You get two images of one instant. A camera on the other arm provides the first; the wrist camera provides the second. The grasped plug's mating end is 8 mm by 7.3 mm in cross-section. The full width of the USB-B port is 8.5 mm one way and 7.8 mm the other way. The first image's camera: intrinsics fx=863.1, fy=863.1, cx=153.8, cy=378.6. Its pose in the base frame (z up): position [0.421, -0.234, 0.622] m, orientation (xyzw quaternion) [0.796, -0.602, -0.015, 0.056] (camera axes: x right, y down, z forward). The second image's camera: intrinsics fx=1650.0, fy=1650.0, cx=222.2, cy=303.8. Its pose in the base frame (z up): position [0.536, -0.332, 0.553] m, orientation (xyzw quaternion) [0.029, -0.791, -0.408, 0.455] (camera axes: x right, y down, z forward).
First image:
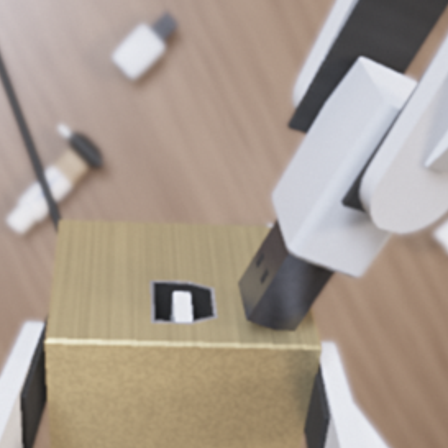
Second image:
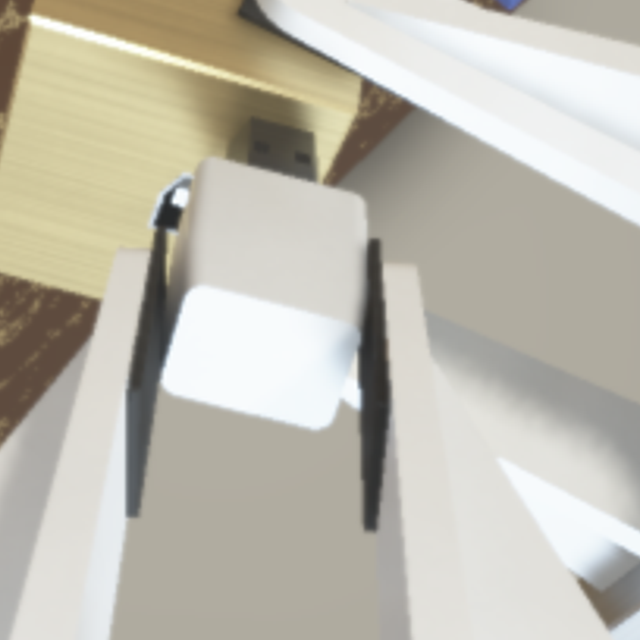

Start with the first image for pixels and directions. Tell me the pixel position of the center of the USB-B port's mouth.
(183, 302)
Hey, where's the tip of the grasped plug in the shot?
(265, 311)
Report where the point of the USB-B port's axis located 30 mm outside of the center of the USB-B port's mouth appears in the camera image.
(202, 82)
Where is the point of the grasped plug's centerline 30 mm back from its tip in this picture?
(399, 105)
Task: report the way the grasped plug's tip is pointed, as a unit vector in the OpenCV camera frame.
[-0.41, 0.70, 0.59]
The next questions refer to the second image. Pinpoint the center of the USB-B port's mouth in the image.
(207, 211)
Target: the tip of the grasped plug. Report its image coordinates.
(271, 160)
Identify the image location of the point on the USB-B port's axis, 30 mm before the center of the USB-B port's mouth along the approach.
(156, 490)
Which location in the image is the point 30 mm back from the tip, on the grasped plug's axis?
(261, 348)
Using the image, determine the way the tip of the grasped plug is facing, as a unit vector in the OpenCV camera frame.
[0.05, -0.52, 0.85]
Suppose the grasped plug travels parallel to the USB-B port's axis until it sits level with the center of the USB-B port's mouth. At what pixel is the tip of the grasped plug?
(273, 148)
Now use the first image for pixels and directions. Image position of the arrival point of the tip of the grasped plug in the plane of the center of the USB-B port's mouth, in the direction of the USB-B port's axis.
(264, 319)
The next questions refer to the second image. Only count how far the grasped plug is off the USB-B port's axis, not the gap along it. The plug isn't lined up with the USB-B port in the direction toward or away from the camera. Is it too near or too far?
Too near
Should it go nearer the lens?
No
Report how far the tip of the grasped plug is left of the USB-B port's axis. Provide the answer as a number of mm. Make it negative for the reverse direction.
-4.9
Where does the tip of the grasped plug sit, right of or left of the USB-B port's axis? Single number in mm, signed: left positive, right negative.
-4.9
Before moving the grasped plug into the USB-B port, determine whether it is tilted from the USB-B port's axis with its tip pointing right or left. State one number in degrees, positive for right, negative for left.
-2
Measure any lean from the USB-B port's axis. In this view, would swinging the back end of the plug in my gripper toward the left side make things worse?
No
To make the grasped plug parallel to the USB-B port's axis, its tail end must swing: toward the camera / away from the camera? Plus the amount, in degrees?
away, 21°
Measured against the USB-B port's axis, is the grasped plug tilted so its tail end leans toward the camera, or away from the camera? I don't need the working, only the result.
toward
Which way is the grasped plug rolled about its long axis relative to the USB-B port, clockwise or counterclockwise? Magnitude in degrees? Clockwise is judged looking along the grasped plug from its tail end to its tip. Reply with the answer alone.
counterclockwise, 2°
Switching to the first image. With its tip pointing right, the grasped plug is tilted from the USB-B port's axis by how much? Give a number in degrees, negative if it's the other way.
-21
